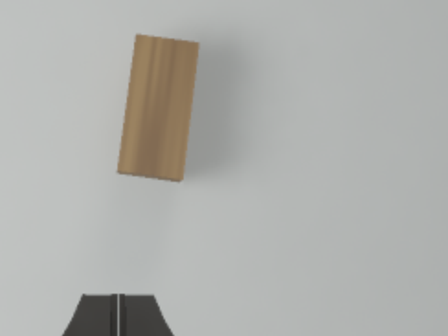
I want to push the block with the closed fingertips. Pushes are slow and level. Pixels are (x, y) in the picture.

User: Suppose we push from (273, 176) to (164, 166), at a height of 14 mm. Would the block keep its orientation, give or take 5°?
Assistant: No
